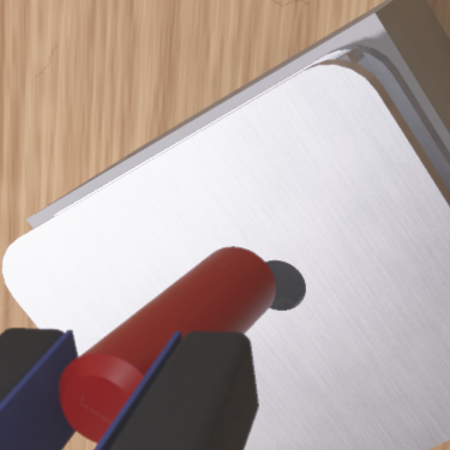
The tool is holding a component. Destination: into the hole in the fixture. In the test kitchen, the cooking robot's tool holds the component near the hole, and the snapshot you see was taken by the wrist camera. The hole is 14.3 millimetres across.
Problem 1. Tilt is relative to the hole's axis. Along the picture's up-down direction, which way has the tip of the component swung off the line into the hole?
Downward
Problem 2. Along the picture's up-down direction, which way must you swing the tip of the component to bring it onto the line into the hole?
Upward
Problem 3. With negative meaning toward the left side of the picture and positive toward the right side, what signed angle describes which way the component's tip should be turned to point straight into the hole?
-3°
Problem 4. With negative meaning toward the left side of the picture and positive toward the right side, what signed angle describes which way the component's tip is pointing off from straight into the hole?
+3°
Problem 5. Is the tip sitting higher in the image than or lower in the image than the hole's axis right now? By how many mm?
higher, 30 mm
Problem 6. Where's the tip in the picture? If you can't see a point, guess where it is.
(242, 278)
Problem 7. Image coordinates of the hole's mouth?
(278, 285)
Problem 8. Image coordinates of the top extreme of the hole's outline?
(275, 259)
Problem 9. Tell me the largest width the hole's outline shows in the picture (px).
57 px
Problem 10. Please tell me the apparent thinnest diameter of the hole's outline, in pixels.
49 px
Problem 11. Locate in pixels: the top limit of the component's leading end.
(240, 252)
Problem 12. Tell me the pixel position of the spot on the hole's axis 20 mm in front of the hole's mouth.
(248, 326)
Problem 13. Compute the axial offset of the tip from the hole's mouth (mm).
54 mm
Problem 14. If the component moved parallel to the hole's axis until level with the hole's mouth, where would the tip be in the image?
(328, 175)
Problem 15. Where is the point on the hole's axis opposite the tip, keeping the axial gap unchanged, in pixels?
(182, 417)
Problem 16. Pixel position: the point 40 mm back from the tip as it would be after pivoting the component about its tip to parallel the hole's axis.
(128, 416)
